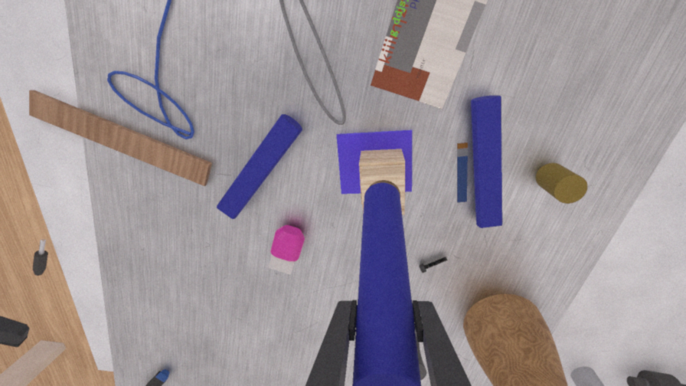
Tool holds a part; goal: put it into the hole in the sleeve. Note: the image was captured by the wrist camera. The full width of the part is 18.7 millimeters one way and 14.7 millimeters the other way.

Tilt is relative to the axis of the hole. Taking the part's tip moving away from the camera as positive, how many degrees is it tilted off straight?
-9.5°
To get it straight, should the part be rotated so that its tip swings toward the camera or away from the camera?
Away from the camera
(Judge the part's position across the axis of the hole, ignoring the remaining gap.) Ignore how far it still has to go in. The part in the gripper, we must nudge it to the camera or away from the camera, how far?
Away from the camera, 11.3 mm.
